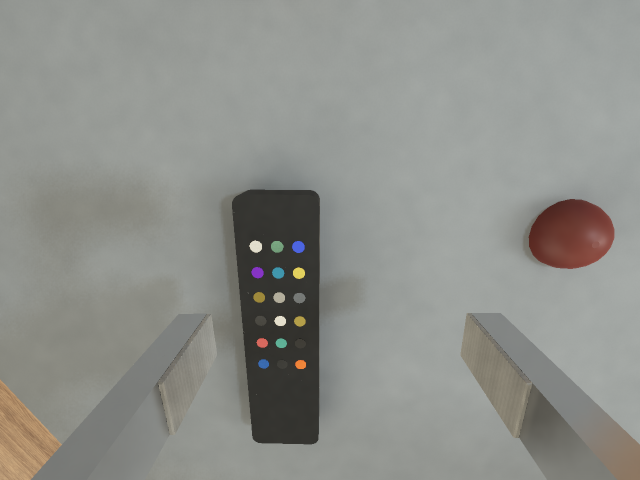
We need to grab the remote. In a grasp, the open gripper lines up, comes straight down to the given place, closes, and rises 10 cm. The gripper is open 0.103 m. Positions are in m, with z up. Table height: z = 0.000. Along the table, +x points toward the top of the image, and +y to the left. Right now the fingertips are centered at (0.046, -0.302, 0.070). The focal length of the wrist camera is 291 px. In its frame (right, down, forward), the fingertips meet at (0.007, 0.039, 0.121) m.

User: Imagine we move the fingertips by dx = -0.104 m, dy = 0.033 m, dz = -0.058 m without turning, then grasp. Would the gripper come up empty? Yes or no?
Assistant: No

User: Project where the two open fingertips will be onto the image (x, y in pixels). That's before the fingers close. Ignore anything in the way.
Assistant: (214, 408) and (358, 409)

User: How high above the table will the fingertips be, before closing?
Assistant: 0.012 m

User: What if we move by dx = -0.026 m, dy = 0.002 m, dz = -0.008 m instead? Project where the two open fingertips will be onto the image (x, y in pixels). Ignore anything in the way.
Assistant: (223, 370) and (443, 371)

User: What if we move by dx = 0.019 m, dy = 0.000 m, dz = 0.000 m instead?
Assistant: (209, 293) and (470, 292)

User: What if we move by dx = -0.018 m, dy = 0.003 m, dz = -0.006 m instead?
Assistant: (216, 358) and (443, 359)

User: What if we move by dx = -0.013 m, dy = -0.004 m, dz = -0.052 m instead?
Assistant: (254, 300) and (426, 299)

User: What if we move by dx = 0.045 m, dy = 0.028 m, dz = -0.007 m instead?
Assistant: (140, 227) and (399, 224)

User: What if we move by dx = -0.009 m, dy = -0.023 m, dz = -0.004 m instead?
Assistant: (271, 348) and (508, 348)

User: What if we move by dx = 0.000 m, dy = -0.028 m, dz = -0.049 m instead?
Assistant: (293, 283) and (473, 282)

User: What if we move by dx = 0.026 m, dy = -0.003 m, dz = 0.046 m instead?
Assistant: (146, 357) and (581, 358)
